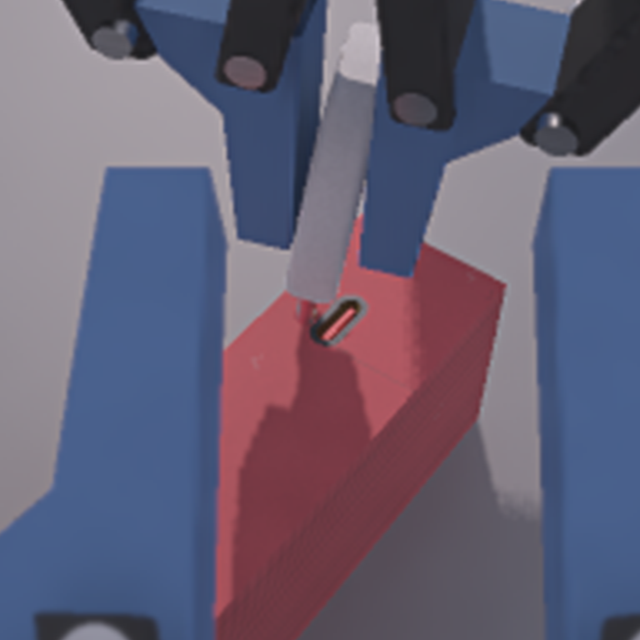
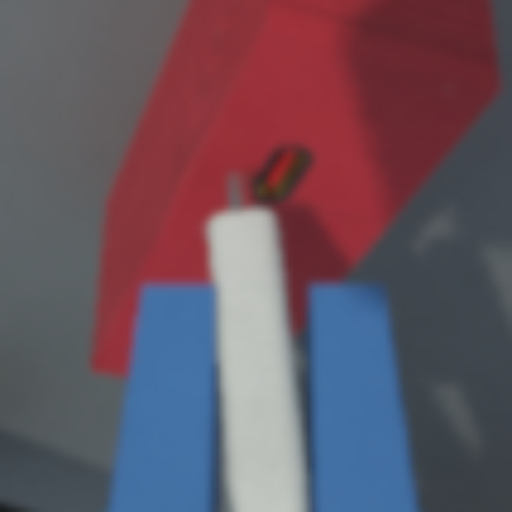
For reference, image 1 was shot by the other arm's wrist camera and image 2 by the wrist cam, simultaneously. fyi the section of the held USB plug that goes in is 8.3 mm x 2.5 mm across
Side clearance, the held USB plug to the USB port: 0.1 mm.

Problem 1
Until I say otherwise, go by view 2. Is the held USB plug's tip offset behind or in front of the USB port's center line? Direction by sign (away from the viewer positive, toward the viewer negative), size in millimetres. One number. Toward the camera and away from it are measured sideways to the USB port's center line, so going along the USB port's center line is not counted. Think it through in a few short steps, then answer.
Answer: View 2: leading end at (241, 195), USB port at (281, 174)
View 1: leading end at (308, 304), USB port at (339, 320)
Let g be the gap along the axis, d the offset away from view 2's camera, and s the offset to the right in view 2
s ≈ -4.1 mm
In view 2 it looks 2.1 mm out along the axis: 0.8 g + 0.59 d + 0.01 s = 2.1
In view 1 it looks 1.6 mm out along the axis: 0.68 g - 0.72 d - 0.13 s = 1.6
Solving: g = 2.2 mm, d = 0.6 mm
Answer: +0.6
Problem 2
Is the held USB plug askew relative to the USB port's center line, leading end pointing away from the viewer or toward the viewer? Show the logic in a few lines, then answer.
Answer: If it were straight, the held USB plug would be seen about 55° from end-on
It's seen about 51° from end-on
Its rear end leans 55 - 51 = 4° toward the viewer, so its leading end points away from the viewer
Answer: Away
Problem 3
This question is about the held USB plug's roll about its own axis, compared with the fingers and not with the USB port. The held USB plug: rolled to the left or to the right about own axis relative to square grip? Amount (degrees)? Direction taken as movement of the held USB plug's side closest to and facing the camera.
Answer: 4 degrees left
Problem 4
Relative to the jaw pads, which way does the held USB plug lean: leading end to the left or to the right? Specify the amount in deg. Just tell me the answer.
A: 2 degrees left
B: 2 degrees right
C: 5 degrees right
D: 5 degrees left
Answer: D
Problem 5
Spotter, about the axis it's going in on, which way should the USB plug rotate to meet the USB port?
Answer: Clockwise
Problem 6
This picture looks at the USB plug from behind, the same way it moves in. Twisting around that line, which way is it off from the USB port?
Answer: Counterclockwise.
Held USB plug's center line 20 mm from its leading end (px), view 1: (335, 189)
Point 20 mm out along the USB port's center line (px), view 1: (350, 208)
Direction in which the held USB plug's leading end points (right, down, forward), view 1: [-0.19, 0.72, 0.67]
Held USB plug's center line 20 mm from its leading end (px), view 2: (257, 362)
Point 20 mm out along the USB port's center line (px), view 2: (281, 345)
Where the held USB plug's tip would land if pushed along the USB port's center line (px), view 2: (241, 177)
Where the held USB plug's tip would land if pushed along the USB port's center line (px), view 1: (307, 316)
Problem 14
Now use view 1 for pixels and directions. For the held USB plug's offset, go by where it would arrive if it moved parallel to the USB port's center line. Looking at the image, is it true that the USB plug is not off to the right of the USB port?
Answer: Yes
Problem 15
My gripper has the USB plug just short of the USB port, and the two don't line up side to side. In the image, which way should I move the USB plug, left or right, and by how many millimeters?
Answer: Right, 4.2 mm
